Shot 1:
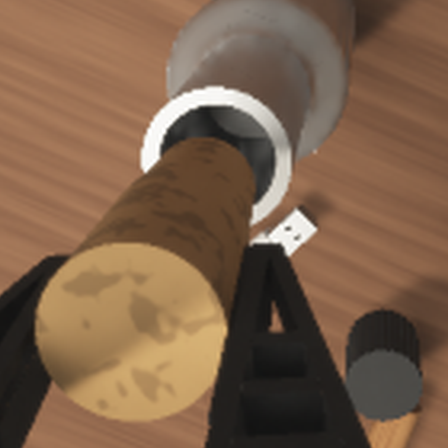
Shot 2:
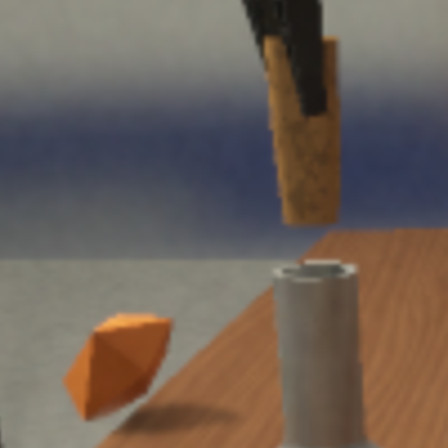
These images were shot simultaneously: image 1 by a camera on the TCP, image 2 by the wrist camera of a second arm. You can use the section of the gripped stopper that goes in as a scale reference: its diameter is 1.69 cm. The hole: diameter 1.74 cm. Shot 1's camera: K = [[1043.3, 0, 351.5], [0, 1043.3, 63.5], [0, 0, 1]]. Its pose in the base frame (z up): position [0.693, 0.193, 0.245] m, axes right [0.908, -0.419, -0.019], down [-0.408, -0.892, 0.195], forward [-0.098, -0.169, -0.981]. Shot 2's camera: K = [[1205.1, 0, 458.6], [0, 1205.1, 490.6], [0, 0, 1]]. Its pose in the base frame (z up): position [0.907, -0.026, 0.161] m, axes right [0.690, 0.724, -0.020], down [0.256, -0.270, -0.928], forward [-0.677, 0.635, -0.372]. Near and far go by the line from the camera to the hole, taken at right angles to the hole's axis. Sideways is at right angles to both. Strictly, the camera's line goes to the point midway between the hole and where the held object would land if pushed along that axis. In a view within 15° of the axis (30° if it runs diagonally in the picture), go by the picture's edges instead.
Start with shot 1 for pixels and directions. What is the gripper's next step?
It's lined up and straight, so push it straight in.
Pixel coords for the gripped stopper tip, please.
[203, 187]
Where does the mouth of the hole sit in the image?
[217, 161]
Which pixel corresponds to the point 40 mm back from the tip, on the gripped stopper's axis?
[140, 313]
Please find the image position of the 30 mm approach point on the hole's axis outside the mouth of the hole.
[180, 233]
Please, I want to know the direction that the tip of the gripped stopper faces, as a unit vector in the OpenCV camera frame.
[0.01, -0.19, 0.98]
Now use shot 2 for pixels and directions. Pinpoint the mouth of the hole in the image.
[314, 270]
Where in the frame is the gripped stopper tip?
[311, 221]
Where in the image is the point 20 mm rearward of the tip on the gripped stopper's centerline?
[307, 141]
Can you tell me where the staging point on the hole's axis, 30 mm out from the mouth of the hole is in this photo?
[306, 151]
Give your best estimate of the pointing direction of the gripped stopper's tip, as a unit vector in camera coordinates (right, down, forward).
[0.01, 0.93, 0.38]
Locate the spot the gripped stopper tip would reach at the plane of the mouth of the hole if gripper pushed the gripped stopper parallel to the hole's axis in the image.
[315, 270]
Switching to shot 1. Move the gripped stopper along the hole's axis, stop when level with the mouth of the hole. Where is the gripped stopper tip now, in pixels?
[217, 160]
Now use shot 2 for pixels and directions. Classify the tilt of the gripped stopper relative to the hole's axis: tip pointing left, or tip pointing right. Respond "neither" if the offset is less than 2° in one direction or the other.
neither
